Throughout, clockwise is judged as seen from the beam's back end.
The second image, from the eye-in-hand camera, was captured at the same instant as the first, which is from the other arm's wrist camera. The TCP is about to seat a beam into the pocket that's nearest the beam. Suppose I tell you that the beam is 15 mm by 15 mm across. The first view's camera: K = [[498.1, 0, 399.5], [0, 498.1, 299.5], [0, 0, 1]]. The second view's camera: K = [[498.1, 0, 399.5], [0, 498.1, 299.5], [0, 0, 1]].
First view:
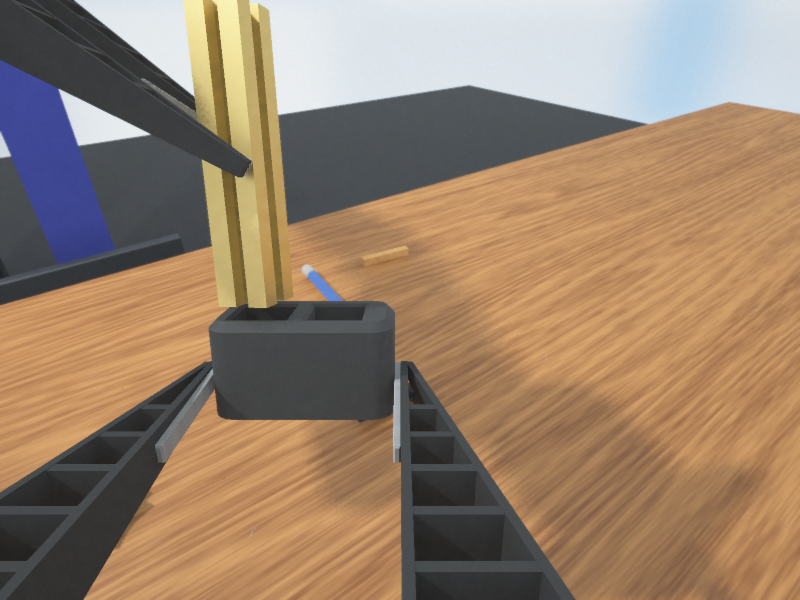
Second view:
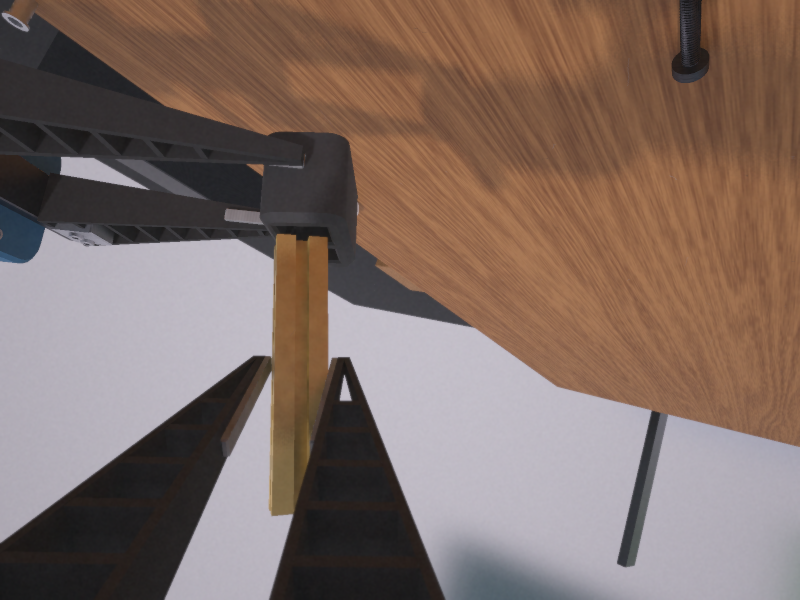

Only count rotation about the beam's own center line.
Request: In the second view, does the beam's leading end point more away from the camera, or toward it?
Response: away

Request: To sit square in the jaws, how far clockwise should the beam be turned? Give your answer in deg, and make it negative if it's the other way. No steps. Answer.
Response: -16
